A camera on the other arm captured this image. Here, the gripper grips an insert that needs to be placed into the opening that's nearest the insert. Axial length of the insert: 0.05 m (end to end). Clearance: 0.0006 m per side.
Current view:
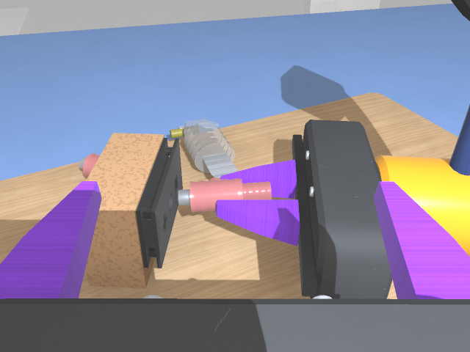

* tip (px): [178, 197]
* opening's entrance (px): [170, 202]
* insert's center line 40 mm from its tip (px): [252, 193]
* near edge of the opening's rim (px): [169, 202]
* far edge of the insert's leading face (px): [179, 197]
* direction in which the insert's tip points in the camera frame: [-1.00, 0.06, 0.00]
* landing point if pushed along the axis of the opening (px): [172, 197]
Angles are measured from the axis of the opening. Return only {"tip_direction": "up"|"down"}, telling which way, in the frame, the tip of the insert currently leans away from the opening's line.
{"tip_direction": "down"}
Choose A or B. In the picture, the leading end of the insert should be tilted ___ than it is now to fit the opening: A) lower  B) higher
B
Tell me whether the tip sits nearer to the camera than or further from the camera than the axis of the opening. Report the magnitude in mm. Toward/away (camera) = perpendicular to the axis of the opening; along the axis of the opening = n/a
Unclear from this view: somewhere between 0 mm and 12 mm further. I'd look again from closer, or from another side.
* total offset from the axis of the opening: 4 mm
